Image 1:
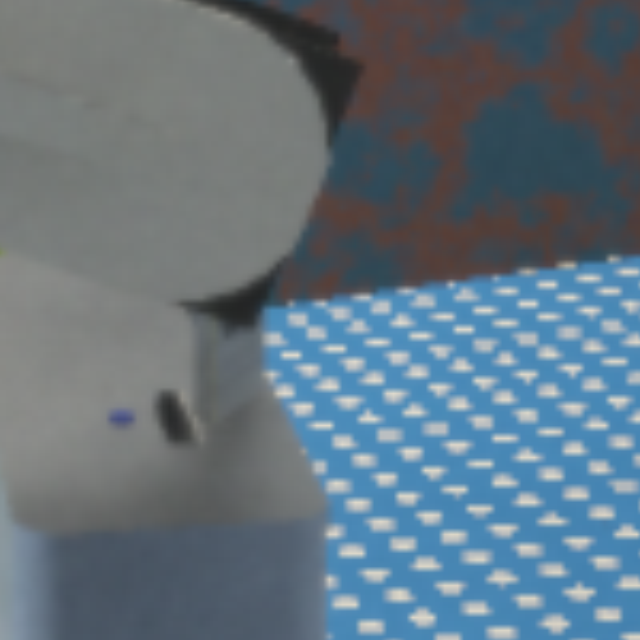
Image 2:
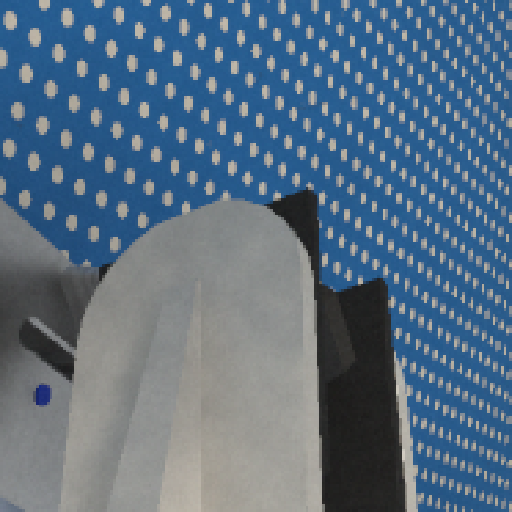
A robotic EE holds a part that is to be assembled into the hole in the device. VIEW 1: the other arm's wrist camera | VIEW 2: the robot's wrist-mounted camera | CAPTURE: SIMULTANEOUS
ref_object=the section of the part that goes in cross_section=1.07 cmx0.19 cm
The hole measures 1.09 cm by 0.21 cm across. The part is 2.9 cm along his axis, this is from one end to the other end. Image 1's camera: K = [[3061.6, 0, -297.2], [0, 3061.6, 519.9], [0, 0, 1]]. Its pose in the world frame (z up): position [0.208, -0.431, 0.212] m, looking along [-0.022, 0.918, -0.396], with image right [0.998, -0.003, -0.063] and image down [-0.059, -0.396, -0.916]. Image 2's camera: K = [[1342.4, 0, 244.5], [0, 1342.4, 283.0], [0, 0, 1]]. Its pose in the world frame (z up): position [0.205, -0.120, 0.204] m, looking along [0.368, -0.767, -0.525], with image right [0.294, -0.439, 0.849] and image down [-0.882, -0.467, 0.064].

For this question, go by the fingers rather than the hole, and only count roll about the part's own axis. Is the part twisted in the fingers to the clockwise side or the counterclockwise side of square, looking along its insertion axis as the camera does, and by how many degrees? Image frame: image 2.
the clockwise side, 27 degrees
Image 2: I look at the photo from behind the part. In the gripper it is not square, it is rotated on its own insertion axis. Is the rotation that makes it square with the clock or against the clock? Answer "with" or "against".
against
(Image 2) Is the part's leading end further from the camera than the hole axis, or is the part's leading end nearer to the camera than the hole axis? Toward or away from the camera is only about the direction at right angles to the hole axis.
further
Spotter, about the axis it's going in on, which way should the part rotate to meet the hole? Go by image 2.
Counterclockwise
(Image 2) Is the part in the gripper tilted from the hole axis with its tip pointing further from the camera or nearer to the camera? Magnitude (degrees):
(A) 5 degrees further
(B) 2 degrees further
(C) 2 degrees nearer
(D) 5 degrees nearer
A
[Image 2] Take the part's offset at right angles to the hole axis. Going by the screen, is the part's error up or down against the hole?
The error is up on the screen.
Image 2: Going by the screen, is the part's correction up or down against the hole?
The correction is down on the screen.
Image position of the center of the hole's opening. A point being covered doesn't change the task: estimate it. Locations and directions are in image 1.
(176, 417)
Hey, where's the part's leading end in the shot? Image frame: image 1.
(231, 403)
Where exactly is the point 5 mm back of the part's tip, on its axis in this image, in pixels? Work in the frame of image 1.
(230, 340)
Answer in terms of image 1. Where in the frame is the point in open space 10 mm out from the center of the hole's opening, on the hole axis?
(176, 294)
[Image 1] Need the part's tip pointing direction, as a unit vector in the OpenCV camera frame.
[0.08, 0.95, 0.31]
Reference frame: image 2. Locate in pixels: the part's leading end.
(81, 316)
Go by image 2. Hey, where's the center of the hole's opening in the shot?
(56, 353)
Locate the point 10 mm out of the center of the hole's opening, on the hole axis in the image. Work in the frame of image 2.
(142, 363)
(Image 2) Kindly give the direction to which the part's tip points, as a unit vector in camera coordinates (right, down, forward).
[-0.80, -0.03, 0.60]
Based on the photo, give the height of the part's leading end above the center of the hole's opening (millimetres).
0.9
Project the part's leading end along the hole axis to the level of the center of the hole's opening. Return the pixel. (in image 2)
(73, 315)
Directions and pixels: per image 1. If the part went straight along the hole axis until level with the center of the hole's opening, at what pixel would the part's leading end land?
(231, 415)
